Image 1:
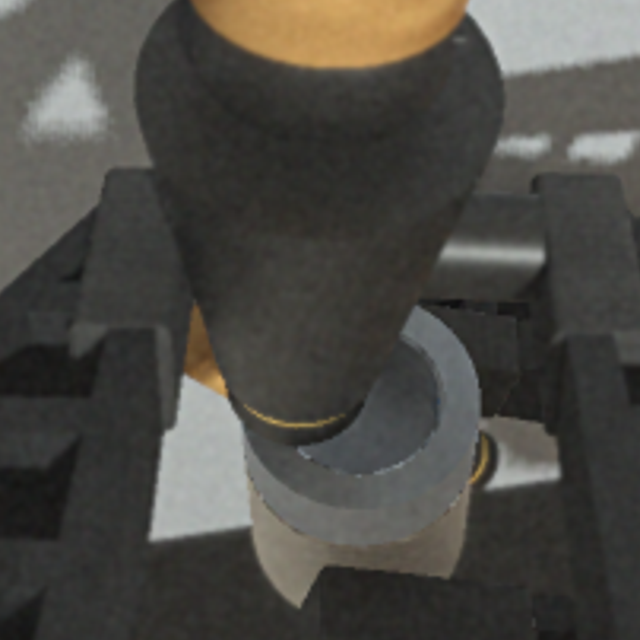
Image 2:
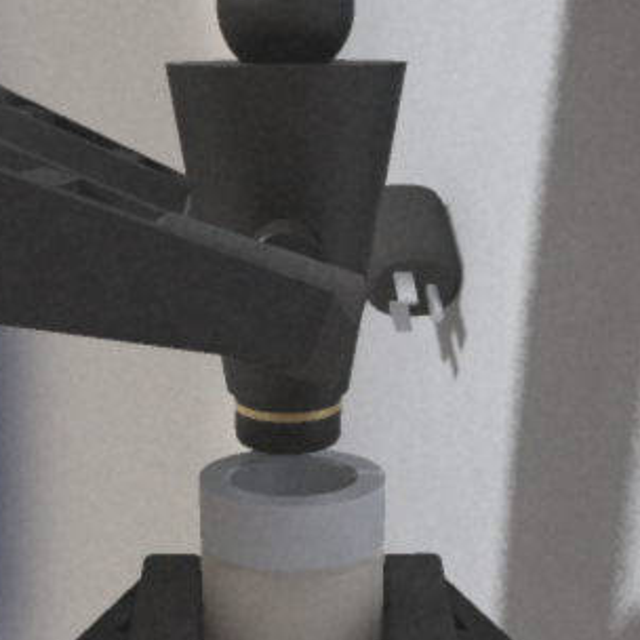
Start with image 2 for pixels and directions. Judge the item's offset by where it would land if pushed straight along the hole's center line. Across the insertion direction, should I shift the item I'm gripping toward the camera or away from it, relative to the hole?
I should shift it toward the camera.
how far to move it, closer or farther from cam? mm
closer, 4.9 mm
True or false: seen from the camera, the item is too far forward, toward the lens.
False
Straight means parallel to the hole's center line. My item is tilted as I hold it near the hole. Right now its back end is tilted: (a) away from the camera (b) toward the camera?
b
